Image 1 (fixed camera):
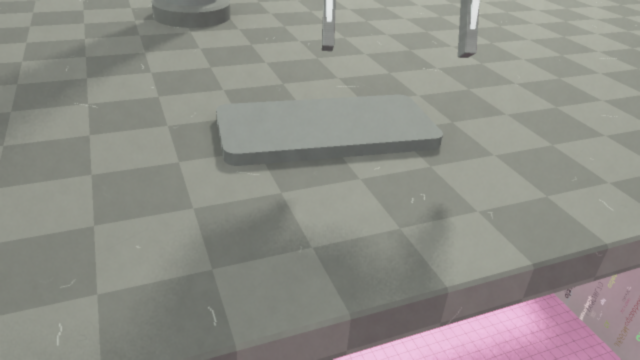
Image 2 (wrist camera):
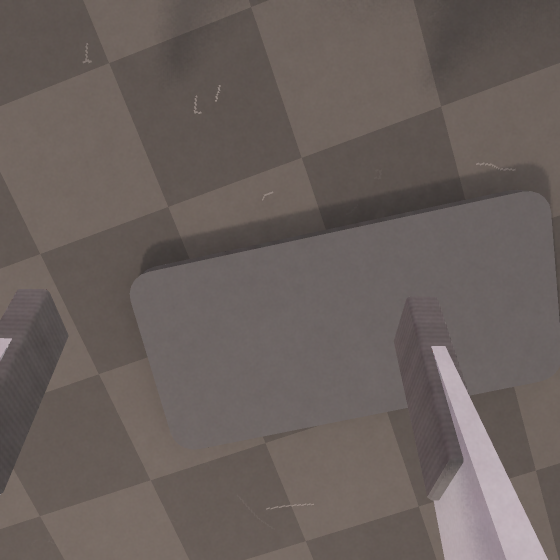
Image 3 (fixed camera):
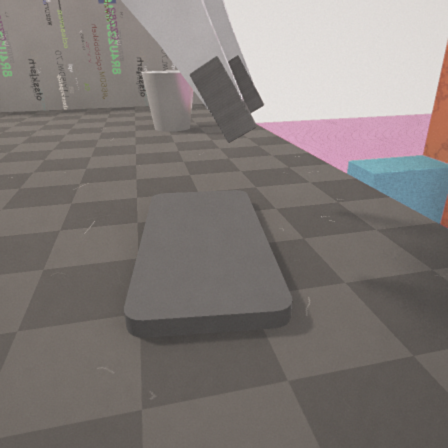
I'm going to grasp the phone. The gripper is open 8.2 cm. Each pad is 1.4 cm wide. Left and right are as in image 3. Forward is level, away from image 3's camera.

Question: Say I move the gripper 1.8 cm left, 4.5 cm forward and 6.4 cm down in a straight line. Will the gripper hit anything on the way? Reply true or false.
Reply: true
